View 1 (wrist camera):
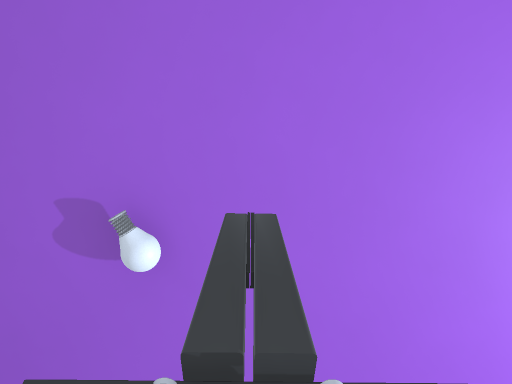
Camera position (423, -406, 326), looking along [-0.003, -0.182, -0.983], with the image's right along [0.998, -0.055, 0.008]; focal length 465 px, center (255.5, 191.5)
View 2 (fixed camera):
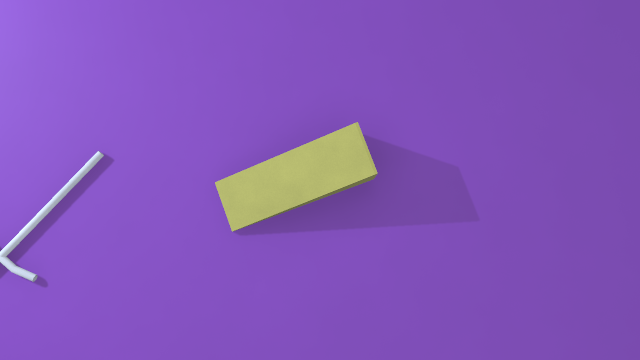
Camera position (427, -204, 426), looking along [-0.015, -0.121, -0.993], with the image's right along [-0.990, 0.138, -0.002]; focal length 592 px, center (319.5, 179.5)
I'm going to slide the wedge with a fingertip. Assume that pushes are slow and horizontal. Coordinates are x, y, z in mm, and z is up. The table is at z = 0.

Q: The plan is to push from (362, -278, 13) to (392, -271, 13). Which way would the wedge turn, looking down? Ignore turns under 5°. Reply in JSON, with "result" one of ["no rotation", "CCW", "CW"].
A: {"result": "no rotation"}
